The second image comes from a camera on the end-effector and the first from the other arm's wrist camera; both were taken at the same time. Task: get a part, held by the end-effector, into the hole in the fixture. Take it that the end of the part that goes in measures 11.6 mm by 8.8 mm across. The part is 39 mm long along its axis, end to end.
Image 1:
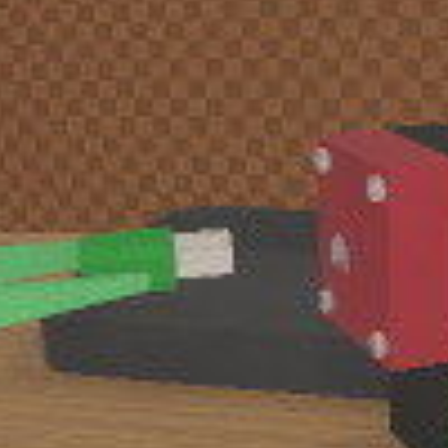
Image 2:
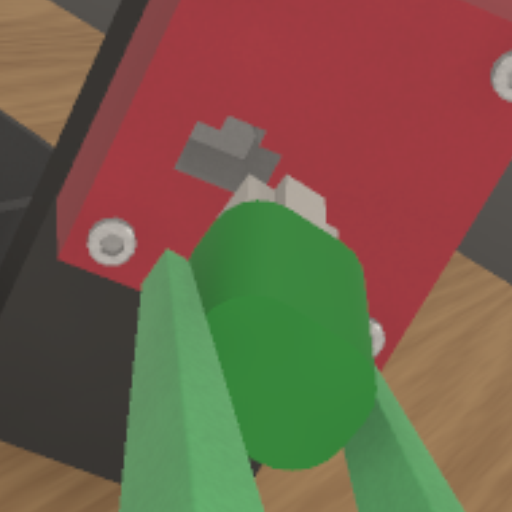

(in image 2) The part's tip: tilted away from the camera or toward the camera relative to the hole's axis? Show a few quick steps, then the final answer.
Tip at [276, 224]
30 mm back along its center line: [273, 339]
If it were straight, that would be at [319, 358]
The difference has a component of 28.7 px toward the camera
At about 9.44 px/mm, that's 28.7 / 9.44 = 3.0 mm
Its tail end leans asin(3.0 / 30) = 6° that way, so its tip points away from the camera
So: away

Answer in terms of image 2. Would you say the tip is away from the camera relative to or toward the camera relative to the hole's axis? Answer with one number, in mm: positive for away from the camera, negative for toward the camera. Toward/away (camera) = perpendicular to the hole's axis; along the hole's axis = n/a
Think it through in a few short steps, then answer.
Image 2: tip at [276, 224], hole at [227, 162]
Image 1: tip at [230, 252], hole at [339, 255]
Let g be the gap along the axis, d the offset away from image 2's camera, and s the offset to the right in image 2
s ≈ 3.3 mm
In image 2 it looks 8.1 mm out along the axis: 0.38 g + 0.92 d - 0.02 s = 8.1
In image 1 it looks 28.0 mm out along the axis: 0.94 g - 0.14 d - 0.31 s = 28.0
Solving: g = 30.3 mm, d = -3.7 mm
So: -3.7

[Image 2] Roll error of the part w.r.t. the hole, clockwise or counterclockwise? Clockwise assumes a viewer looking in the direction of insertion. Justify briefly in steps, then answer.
Across its tip, its midline runs from [231, 196] to [319, 252]
Matched to the hole, that would run from [228, 202] to [323, 246]
So it's rolled about 8° clockwise
So: clockwise

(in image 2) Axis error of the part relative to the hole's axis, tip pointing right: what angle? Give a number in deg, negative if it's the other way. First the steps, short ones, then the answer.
Tip at [276, 224]
30 mm back along its center line: [273, 339]
If it were straight, that would be at [319, 358]
The difference has a component of 39.2 px left
At about 11.08 px/mm, that's 39.2 / 11.08 = 3.5 mm
Its tail end leans asin(3.5 / 30) = 7° that way, so its tip points right
So: 7

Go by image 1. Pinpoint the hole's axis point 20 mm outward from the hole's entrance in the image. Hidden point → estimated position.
[269, 265]

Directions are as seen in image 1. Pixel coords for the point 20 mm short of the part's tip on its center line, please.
[154, 259]

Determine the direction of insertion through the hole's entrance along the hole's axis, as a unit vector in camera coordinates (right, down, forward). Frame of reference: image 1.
[0.91, -0.15, 0.38]

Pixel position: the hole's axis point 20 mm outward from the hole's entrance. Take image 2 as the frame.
[245, 225]

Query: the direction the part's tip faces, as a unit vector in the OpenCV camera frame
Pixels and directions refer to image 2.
[0.18, -0.41, 0.89]

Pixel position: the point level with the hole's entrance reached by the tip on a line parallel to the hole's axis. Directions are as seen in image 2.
[244, 127]

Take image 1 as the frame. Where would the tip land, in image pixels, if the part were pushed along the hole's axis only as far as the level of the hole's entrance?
[339, 237]

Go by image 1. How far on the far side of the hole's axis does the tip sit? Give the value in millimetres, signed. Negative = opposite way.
-1.4

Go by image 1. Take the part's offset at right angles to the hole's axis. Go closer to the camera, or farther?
Farther.
